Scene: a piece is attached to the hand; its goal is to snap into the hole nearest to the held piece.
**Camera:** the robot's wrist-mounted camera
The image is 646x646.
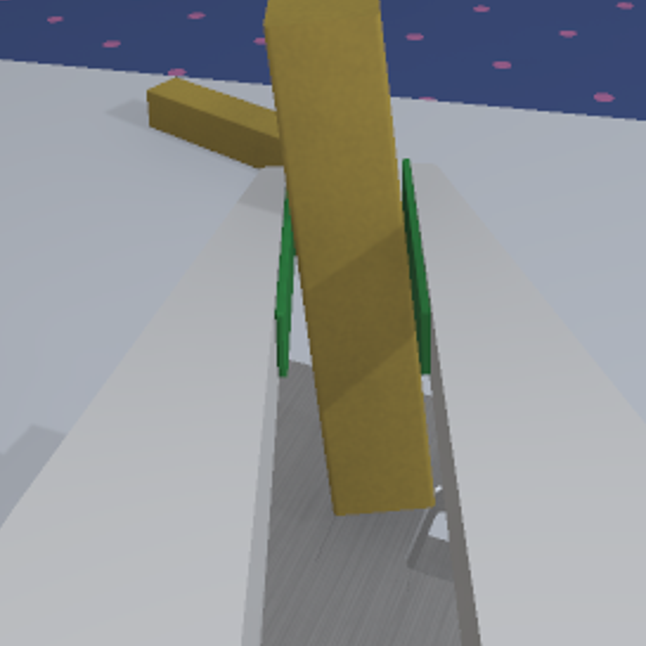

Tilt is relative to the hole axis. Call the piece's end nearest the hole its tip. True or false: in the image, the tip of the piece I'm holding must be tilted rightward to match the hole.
False

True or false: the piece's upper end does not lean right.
true

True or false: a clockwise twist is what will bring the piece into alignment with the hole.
True

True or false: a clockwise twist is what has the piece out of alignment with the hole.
False

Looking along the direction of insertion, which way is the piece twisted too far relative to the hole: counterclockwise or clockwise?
counterclockwise

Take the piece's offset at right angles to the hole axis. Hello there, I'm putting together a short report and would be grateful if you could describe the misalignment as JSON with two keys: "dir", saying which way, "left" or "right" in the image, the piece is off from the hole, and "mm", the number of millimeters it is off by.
{"dir": "left", "mm": 11.1}

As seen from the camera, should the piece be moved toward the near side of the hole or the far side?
near

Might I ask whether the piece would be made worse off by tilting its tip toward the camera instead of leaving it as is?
Yes

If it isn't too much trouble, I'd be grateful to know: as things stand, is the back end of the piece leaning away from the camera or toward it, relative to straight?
Away

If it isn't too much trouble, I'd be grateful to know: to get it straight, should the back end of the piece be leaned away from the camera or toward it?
Toward
